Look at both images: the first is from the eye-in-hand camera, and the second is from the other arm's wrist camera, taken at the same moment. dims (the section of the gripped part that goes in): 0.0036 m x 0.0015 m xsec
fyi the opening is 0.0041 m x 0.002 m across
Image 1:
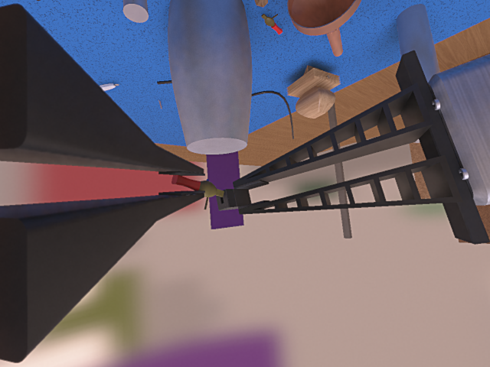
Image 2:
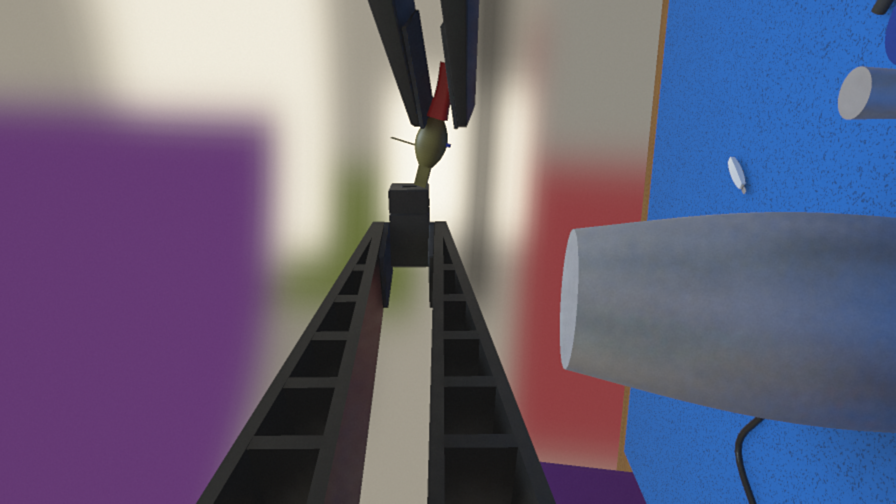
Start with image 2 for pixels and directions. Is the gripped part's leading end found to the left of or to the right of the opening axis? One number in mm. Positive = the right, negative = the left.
3
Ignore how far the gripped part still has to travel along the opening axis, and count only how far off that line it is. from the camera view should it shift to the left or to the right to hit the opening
to the left
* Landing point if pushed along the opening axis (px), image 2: [420, 188]
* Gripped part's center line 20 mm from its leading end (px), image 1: [196, 185]
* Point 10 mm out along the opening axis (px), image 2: [408, 152]
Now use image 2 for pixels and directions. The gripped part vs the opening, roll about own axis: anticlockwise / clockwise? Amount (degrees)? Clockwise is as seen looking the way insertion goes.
Hard to tell from this view: probably between 45 degrees clockwise and 8 degrees clockwise. A closer look or another angle would help.
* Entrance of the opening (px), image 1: [221, 200]
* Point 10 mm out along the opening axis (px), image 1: [210, 200]
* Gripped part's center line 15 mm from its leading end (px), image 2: [433, 134]
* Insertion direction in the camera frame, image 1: [0.61, 0.01, 0.79]
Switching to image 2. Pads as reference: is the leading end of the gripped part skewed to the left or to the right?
Left
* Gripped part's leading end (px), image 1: [222, 193]
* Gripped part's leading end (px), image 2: [420, 185]
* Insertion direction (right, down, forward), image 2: [0.00, 0.94, 0.35]
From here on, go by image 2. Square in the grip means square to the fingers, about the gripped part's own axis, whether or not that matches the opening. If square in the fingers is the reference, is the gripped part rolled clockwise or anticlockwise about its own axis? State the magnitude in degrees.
Unclear from this view: probably between 21 degrees clockwise and 17 degrees anticlockwise. I'd look again from closer, or from another side.
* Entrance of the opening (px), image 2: [409, 186]
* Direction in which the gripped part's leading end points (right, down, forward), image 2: [-0.26, 0.91, 0.32]
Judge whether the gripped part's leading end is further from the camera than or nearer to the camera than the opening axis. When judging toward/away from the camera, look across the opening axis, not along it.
Nearer
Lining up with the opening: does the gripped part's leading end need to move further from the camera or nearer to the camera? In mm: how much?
2 mm further
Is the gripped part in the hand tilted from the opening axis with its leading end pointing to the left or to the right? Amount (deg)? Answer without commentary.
15 degrees left
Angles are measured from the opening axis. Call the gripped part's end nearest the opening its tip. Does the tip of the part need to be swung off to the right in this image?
Yes.
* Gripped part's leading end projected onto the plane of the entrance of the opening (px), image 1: [223, 193]
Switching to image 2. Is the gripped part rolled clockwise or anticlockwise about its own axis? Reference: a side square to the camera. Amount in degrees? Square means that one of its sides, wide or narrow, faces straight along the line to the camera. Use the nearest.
Hard to tell from this view: somewhere between 32 degrees clockwise and 6 degrees anticlockwise. I'd look again from closer, or from another side.
